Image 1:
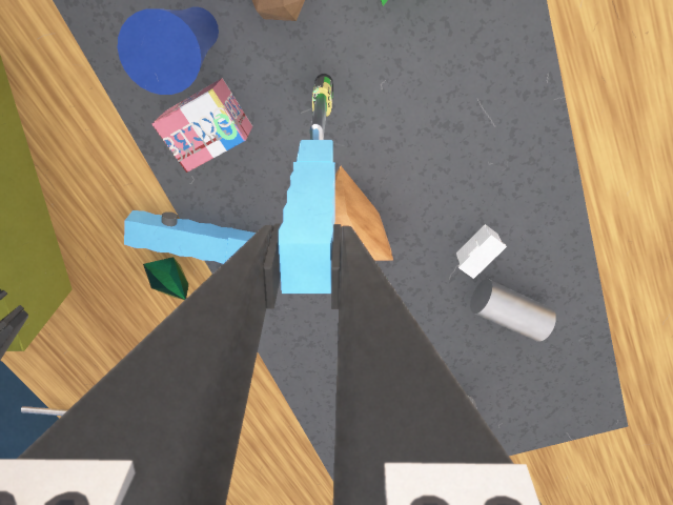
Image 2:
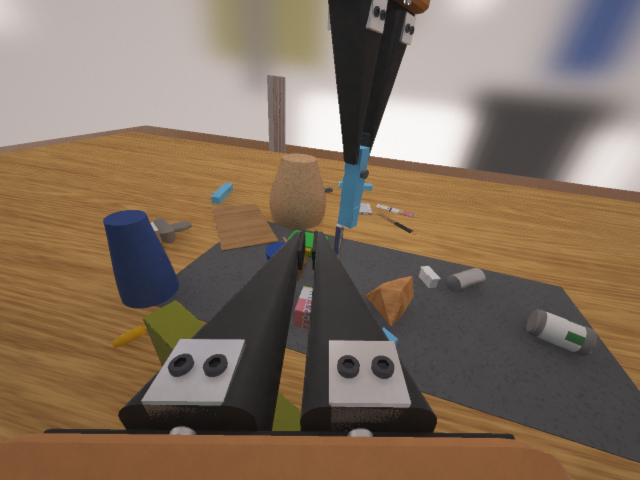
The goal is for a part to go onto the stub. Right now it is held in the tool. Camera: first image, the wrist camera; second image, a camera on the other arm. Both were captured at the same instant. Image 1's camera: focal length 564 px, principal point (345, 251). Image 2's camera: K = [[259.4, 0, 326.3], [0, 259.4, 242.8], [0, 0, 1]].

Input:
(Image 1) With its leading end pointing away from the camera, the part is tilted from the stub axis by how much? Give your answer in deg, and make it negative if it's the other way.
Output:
0
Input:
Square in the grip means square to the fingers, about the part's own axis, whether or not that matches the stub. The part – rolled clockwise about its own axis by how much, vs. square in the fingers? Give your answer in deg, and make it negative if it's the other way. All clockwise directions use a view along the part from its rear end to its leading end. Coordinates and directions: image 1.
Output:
0
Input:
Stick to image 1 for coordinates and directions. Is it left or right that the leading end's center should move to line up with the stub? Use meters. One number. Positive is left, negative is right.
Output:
0.002
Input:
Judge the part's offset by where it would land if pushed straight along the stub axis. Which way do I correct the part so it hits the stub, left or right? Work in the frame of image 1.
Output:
left
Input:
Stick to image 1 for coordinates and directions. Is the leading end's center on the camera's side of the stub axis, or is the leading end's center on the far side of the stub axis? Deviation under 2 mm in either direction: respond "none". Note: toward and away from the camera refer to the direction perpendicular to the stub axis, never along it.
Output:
far side
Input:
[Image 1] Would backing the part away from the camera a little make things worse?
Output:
Yes
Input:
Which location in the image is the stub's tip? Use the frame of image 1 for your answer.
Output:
(316, 138)
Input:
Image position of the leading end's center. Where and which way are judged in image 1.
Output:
(317, 161)
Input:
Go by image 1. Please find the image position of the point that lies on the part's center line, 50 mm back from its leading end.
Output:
(310, 222)
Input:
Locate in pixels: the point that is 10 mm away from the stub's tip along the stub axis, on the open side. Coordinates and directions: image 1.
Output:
(314, 147)
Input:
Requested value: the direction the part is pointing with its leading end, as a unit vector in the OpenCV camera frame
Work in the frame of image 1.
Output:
[0.00, -0.49, 0.87]
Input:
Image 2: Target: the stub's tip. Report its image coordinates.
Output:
(340, 225)
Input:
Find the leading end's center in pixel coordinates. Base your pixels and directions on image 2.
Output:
(347, 224)
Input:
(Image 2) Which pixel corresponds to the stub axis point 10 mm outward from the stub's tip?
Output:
(341, 216)
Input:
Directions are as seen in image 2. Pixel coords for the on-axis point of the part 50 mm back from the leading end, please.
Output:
(354, 176)
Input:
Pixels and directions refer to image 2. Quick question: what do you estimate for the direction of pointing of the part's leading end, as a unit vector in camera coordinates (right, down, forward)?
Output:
[-0.09, 0.85, 0.52]
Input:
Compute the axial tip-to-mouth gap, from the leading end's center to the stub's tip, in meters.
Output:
0.004 m
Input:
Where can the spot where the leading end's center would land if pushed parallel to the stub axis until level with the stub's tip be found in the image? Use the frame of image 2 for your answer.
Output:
(346, 227)
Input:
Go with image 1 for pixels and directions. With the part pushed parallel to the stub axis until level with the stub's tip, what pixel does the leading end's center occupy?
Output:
(317, 158)
